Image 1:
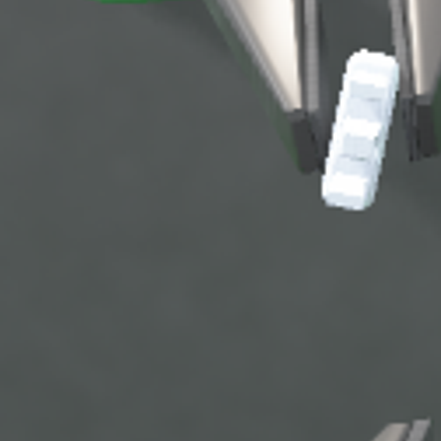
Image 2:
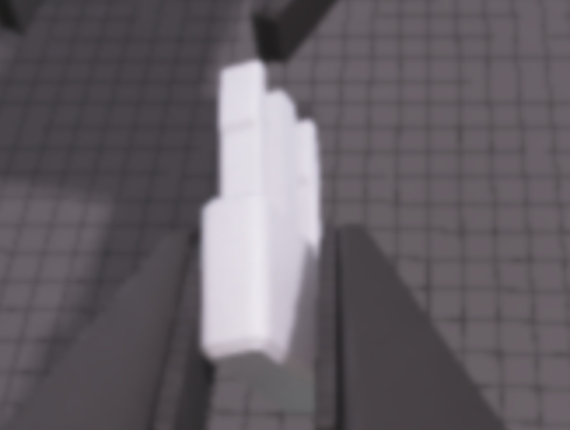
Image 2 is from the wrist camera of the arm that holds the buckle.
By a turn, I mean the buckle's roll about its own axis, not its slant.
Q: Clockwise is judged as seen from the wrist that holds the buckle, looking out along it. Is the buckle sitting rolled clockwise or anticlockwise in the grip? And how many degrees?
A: anticlockwise, 20 deg

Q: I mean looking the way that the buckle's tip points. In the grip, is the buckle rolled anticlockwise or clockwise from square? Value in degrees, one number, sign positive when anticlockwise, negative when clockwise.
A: 20

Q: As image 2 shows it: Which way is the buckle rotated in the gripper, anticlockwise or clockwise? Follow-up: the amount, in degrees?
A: anticlockwise, 20 deg

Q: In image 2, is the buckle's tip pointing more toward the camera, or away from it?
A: away

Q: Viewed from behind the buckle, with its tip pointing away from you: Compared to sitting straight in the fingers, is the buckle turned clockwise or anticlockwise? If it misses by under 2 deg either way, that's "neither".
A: anticlockwise
